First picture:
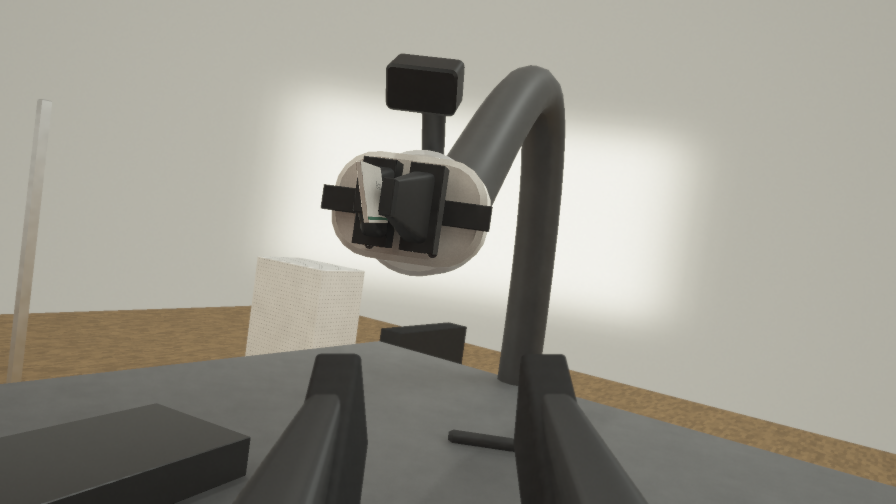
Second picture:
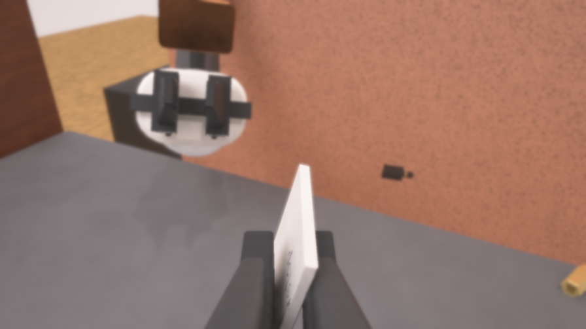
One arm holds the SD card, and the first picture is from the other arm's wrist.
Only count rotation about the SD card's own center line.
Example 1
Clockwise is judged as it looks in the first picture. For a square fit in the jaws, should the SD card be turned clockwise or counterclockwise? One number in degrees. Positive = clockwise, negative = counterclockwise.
15
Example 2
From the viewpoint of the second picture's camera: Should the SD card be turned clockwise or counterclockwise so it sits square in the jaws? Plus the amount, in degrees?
Counterclockwise, 15°
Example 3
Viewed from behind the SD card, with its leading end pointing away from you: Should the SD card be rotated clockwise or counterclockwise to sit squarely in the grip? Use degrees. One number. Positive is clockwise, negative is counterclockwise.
-15
